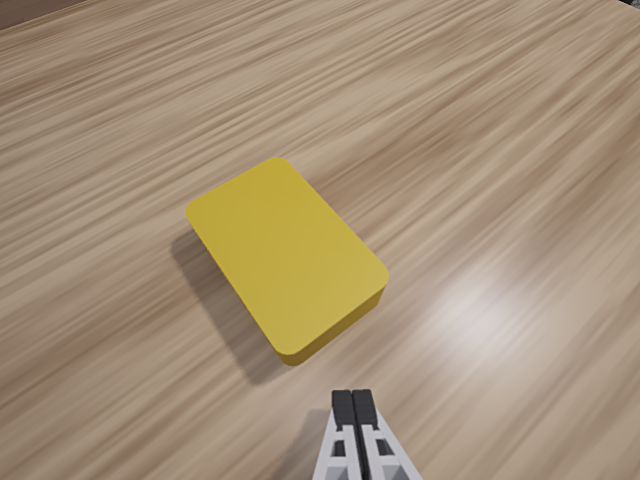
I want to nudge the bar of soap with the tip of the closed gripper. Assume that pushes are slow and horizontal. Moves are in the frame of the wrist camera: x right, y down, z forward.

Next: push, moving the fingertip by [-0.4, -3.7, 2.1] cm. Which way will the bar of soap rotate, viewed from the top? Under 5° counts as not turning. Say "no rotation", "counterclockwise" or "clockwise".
counterclockwise

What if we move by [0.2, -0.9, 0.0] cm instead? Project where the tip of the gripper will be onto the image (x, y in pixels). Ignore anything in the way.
[356, 378]

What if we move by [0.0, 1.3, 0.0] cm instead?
[351, 443]

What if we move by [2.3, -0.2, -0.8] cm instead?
[428, 411]
